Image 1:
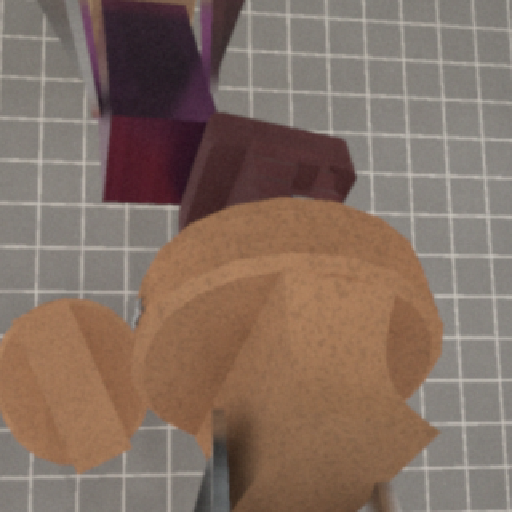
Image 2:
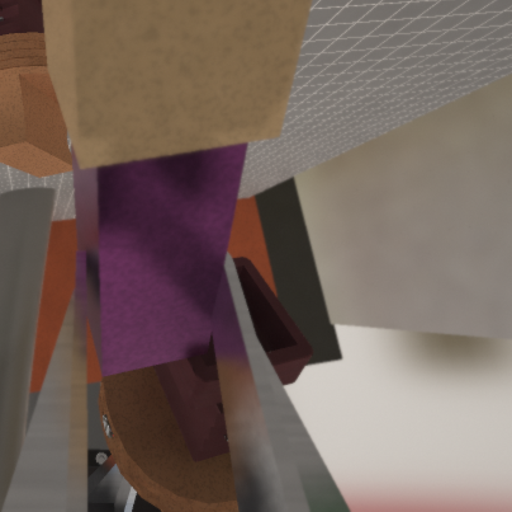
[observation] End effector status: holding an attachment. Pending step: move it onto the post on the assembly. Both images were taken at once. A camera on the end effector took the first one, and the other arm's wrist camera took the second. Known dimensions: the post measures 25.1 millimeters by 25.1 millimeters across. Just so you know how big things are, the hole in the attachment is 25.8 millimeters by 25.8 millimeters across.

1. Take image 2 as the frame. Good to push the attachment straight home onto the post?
Not yet. Tilt the attachment's tail end 7° right and 3° away from the camera, pivoting on its leading end. Twist it 5° counterclockwise, as seen from its tail end. Move the attachment 21.2 mm left and 10.8 mm towards the camera. Then slide it straight on.

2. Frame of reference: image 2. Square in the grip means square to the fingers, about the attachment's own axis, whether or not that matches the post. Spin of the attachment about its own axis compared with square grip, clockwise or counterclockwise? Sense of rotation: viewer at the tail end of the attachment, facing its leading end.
Clockwise
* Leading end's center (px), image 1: [258, 180]
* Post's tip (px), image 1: [159, 164]
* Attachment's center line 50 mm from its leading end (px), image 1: [278, 347]
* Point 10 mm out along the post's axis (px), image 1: [163, 190]
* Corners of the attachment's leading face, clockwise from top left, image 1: [211, 108], [350, 139], [297, 240], [176, 217]
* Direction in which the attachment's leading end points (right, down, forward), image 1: [0.03, -0.70, 0.71]
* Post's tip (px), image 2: [139, 318]
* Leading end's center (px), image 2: [226, 311]
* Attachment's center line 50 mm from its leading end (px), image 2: [185, 408]
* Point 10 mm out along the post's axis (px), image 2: [138, 341]
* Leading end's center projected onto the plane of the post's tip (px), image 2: [229, 300]
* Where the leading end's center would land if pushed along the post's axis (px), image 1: [254, 169]
